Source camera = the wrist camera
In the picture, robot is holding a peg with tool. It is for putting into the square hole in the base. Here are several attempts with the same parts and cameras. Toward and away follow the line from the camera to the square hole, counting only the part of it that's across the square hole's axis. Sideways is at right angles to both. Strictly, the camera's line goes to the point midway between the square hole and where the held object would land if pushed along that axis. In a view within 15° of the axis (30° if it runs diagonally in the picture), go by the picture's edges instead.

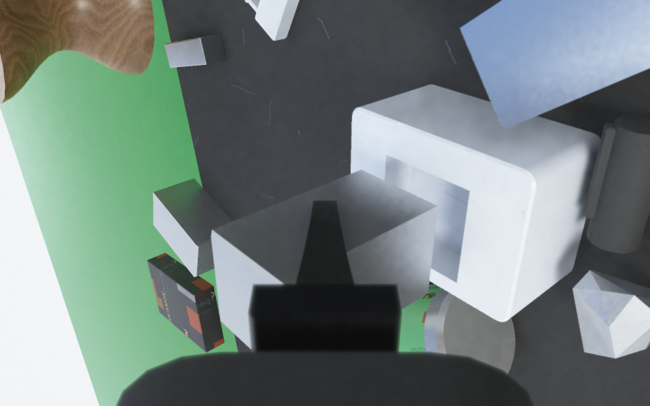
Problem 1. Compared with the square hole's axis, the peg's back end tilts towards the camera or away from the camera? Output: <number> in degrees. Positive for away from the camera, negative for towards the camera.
-0.1

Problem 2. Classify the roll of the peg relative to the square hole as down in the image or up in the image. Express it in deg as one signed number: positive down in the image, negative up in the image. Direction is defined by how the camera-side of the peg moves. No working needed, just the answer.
0.0

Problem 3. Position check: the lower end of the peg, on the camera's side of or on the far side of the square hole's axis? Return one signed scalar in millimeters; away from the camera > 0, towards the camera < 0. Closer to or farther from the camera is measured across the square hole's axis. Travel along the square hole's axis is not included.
0.4

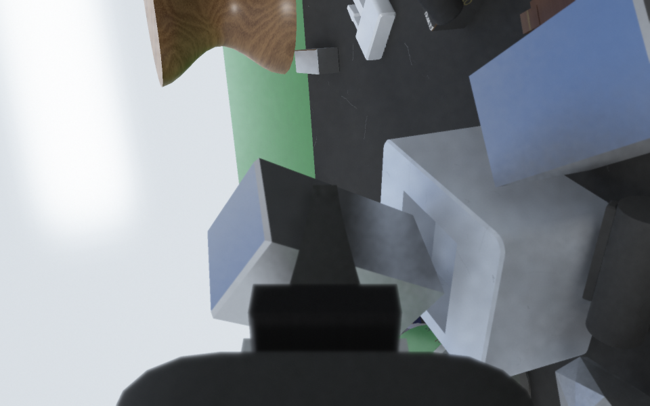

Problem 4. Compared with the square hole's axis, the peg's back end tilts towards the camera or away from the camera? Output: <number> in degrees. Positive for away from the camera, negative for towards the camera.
-19.0

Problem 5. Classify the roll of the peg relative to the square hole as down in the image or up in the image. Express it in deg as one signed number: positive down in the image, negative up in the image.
16.6

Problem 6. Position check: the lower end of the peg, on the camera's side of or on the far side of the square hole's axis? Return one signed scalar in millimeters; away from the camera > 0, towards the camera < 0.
-2.0

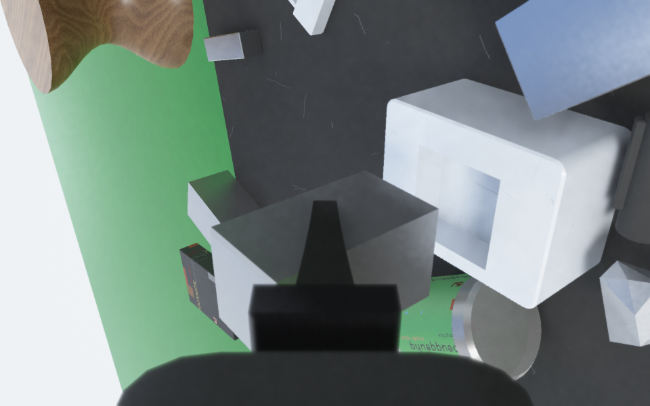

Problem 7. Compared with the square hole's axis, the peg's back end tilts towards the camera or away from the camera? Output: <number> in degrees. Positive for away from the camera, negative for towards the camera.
0.0

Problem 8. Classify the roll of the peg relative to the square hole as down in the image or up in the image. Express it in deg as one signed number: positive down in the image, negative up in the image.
0.0

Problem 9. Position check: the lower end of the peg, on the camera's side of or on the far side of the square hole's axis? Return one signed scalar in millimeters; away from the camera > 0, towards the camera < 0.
0.0

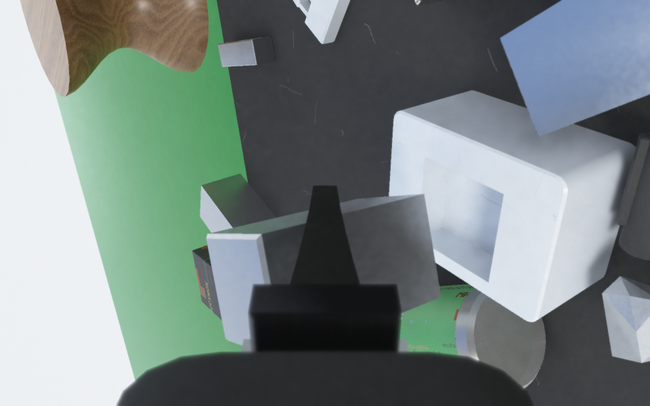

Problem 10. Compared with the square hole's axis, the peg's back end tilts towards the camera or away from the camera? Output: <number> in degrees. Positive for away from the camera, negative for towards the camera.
-4.8

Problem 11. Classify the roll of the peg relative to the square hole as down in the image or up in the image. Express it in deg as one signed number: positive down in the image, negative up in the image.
-26.2

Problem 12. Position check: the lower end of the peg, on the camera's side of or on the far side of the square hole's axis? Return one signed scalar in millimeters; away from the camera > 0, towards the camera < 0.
0.0

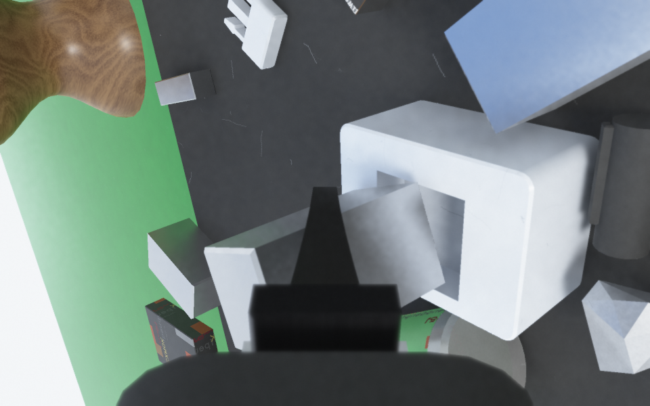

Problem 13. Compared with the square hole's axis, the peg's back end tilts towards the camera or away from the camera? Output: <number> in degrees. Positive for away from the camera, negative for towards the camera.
3.5

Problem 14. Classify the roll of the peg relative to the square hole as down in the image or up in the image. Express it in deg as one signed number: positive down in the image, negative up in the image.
-22.2

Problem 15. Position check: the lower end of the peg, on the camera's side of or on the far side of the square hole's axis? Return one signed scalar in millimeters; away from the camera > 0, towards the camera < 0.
4.7

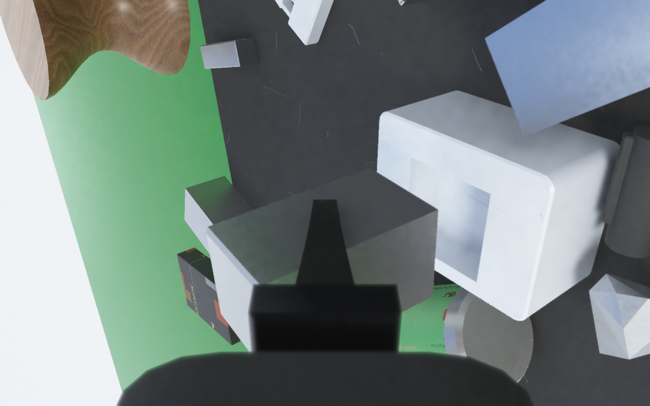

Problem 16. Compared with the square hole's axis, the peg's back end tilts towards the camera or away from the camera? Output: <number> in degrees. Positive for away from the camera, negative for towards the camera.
5.9

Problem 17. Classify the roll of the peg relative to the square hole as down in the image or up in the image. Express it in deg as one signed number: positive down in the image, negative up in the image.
0.0

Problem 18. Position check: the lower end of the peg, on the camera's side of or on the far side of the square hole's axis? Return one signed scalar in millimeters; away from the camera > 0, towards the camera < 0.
-7.2
